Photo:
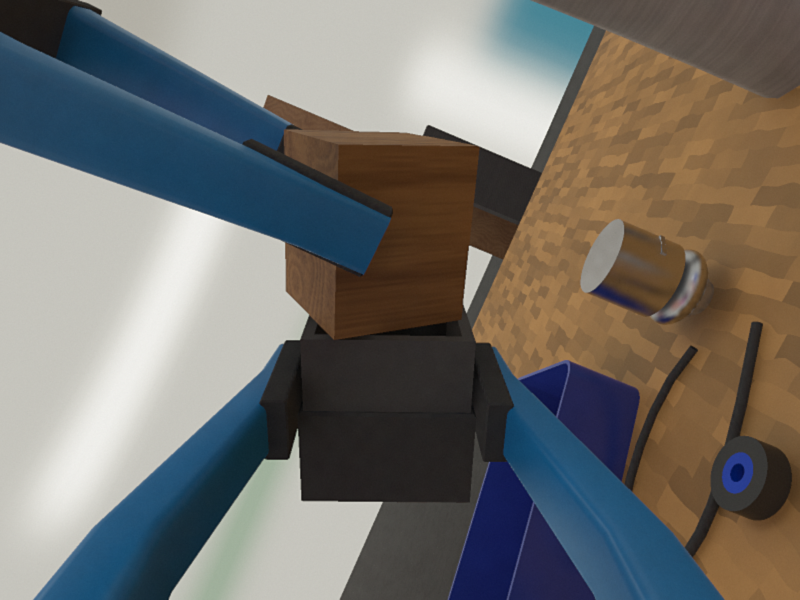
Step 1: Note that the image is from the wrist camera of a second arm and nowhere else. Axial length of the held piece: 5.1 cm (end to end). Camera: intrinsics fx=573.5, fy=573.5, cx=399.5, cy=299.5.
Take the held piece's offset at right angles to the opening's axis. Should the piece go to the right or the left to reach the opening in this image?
The right
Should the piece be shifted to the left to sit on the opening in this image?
No
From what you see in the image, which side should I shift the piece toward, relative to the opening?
The right
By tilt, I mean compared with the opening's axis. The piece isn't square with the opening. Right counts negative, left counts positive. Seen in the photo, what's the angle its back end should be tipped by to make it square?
2°
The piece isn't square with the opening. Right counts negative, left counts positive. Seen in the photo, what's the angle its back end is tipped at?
-2°
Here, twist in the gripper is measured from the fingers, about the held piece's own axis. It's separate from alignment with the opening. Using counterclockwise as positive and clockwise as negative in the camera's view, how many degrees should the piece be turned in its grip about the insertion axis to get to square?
-28°
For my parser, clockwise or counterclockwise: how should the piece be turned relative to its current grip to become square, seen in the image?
clockwise
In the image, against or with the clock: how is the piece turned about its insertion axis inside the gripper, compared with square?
against the clock
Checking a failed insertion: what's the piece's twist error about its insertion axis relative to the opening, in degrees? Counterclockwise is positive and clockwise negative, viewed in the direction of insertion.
28°
